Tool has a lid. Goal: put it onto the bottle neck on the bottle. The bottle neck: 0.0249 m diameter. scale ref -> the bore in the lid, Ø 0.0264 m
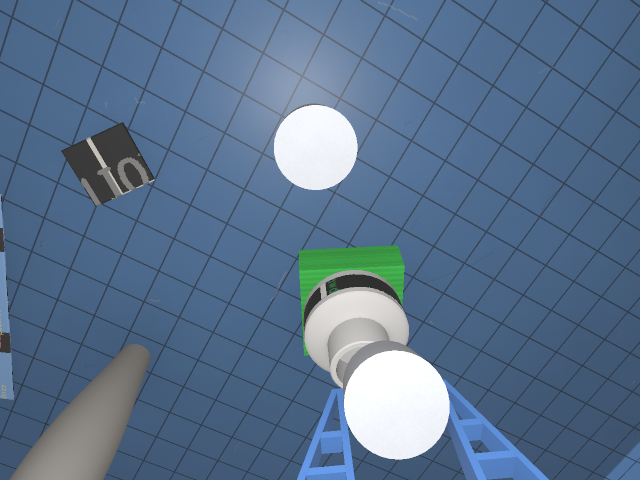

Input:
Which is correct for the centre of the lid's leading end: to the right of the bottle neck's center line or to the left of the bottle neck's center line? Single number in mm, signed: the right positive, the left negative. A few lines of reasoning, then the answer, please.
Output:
Leading end at (386, 384), bottle neck at (363, 368)
Gap along the axis ≈ 10.6 mm
Pushed straight on, it lands at (381, 364)
Its miss has a component of 18.3 px to the right
Scale that way ≈ 2.69 px/mm
Offset = 18.3 / 2.69 = 6.8 mm
Answer: +6.8
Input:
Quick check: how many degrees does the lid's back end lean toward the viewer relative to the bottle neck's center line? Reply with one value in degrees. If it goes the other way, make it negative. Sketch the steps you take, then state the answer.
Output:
If it were straight, the lid would be seen about 44° from end-on
It's seen about 13° from end-on
Its back end leans 44 - 13 = 31° toward the viewer, so its leading end points away from the viewer
Answer: +31
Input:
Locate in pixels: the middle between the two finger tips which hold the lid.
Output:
(388, 389)
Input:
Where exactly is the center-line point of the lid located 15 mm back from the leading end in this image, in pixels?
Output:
(391, 394)
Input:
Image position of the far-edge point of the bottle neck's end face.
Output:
(368, 392)
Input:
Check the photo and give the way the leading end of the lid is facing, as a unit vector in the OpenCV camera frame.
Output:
[0.04, 0.12, 0.99]
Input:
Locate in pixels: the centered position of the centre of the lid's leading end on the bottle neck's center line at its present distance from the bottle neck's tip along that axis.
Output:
(367, 389)
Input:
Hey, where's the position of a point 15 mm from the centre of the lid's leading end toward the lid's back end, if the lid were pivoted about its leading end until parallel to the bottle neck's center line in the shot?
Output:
(394, 418)
